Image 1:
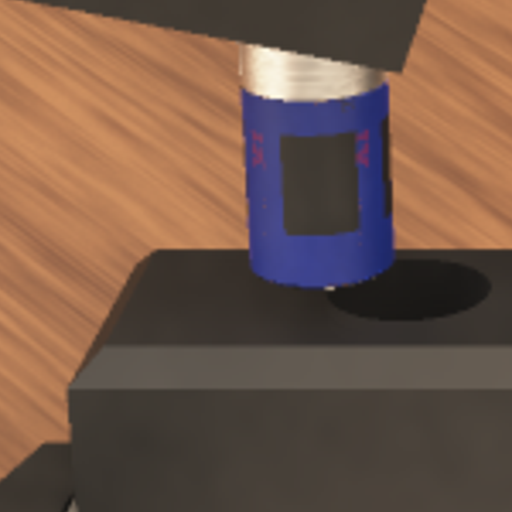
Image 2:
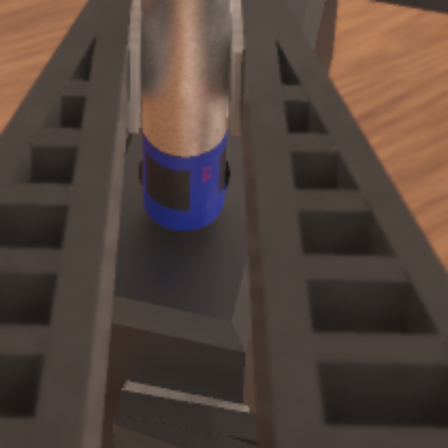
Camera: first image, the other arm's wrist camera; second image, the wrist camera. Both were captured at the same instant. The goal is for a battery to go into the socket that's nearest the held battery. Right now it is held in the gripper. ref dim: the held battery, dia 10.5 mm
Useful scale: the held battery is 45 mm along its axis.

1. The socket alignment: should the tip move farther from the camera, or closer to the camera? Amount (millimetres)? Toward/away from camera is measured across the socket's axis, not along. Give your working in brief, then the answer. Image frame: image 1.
Image 1: tip at [322, 264], socket at [409, 289]
Image 2: tip at [183, 198], socket at [184, 172]
Let g be the gap along the axis, d the offset away from image 1's camera, and s the offset to the right in image 1
s ≈ -6.2 mm
In image 1 it looks 2.1 mm out along the axis: 0.93 g + 0.38 d + 0.01 s = 2.1
In image 2 it looks -0.1 mm across the axis (right is positive): -1.0 d + 0.08 s = -0.1
Solving: g = 2.5 mm, d = -0.4 mm
Answer: 0.4 mm farther
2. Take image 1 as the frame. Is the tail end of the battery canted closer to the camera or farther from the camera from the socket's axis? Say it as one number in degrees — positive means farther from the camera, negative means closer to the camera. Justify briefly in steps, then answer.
Tip at [322, 264]
10 mm back along its center line: [316, 135]
If it were straight, that would be at [316, 135]
The difference has a component of 0.0 px closer to the camera
At about 4.42 px/mm, that's 0.0 / 4.42 = 0.0 mm
Its tail end leans asin(0.0 / 10) = 0° that way
Answer: 0
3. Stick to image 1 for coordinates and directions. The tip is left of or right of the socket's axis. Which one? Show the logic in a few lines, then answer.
Tip at [322, 264], socket at [409, 289]
Gap along the axis ≈ 2.5 mm
Pushed straight in, it lands at [324, 295]
Its miss has a component of 84.9 px left
Scale that way ≈ 13.62 px/mm
Offset = 84.9 / 13.62 = 6.2 mm
Answer: left
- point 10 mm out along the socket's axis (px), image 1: [404, 162]
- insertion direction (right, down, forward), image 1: [0.00, 0.95, 0.30]
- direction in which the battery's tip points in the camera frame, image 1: [0.00, 0.95, 0.30]
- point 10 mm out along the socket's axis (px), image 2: [185, 120]
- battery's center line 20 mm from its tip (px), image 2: [185, 90]
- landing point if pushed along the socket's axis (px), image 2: [183, 211]
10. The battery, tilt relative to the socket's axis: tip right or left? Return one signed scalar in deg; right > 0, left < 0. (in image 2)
0
